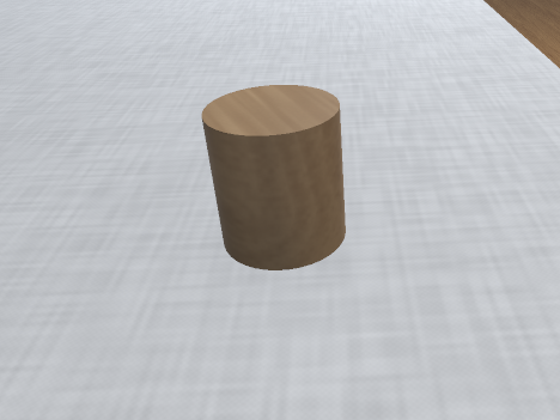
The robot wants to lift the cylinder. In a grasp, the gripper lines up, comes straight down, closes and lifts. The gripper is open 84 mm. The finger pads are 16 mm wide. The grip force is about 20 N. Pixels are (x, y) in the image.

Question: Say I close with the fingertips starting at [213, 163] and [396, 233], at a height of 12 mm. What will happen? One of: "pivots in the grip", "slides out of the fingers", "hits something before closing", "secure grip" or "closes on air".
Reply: secure grip
